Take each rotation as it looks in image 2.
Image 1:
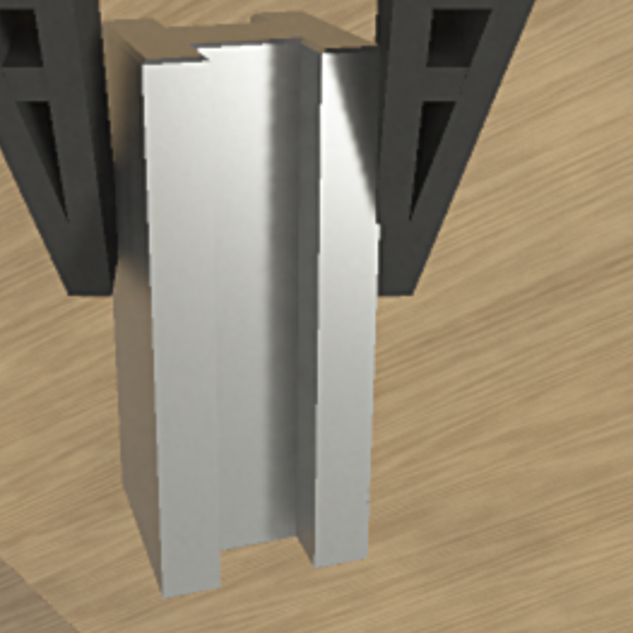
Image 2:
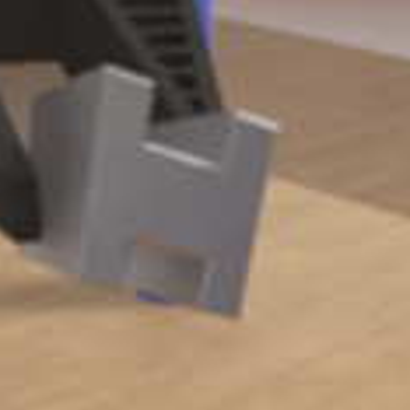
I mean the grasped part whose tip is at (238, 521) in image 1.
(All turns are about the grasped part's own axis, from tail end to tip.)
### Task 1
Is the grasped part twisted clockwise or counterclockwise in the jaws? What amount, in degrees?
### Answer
Clockwise, 18°

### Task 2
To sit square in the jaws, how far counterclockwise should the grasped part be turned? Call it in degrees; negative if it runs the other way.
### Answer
18
